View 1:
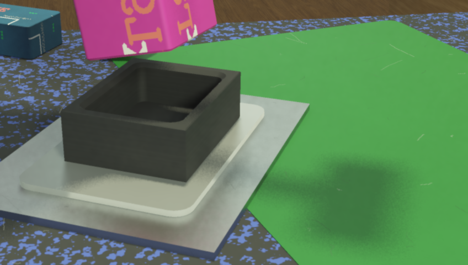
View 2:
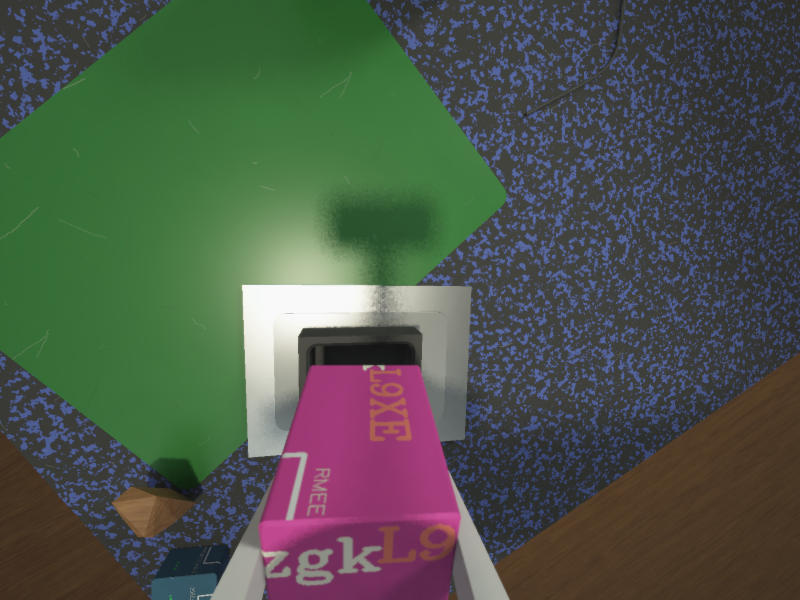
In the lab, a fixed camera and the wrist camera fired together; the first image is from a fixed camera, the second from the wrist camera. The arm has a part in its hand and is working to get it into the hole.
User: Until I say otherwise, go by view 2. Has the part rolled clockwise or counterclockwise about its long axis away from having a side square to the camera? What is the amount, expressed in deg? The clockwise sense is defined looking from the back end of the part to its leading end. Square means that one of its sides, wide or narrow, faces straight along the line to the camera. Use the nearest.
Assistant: 0°
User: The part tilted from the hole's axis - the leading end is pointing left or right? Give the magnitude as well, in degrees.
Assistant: right, 7°
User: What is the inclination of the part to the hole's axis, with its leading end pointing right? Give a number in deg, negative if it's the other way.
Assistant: +7
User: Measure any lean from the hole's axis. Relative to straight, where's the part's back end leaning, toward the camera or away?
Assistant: It's leaning away from the camera.
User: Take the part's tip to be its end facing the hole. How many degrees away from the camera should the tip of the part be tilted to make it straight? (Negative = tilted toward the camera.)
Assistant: 12°
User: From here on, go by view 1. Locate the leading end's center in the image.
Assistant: x=155, y=42
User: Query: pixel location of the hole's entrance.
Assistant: x=156, y=89
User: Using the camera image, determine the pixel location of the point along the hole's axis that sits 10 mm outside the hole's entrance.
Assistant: x=155, y=68
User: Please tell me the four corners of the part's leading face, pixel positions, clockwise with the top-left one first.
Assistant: x=88, y=60, x=142, y=35, x=216, y=25, x=170, y=51
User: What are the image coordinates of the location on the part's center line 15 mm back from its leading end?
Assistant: x=148, y=8
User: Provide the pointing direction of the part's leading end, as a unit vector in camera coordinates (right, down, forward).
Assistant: [0.17, 0.95, 0.27]
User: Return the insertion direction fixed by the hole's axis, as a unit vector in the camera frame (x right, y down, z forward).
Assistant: [-0.01, 0.91, 0.42]
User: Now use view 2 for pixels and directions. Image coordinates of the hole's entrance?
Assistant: x=362, y=382
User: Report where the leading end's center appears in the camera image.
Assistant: x=364, y=397
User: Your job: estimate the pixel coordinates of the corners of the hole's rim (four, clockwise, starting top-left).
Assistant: x=309, y=347, x=412, y=344, x=410, y=414, x=310, y=421
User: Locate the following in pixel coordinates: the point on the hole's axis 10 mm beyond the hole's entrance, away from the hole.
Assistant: x=363, y=389
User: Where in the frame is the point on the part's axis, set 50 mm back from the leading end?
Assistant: x=363, y=479
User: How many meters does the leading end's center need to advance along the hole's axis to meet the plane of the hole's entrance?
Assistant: 0.022 m
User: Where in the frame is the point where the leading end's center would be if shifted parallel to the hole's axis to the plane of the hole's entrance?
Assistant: x=361, y=382
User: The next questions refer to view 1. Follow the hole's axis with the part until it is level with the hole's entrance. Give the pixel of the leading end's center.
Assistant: x=156, y=89
